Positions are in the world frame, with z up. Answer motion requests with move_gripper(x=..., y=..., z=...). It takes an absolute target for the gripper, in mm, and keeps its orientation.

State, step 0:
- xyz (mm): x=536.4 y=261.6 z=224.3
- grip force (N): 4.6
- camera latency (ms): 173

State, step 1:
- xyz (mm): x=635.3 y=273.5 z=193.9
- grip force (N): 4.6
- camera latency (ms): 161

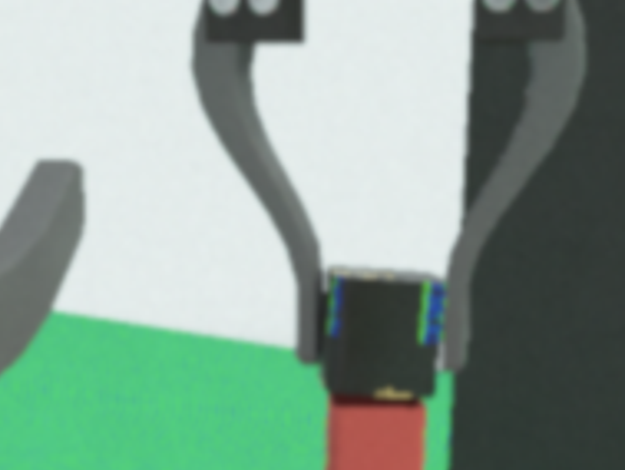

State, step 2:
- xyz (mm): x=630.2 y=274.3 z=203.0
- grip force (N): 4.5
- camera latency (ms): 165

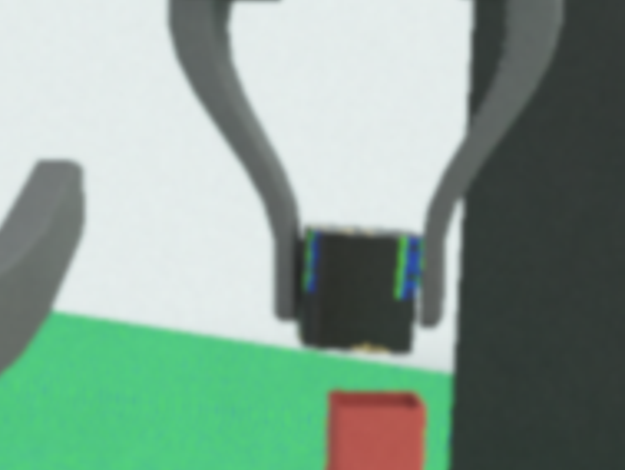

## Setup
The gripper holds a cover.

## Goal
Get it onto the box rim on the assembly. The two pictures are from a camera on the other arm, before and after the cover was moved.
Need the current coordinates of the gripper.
x=630.2 y=274.3 z=203.0
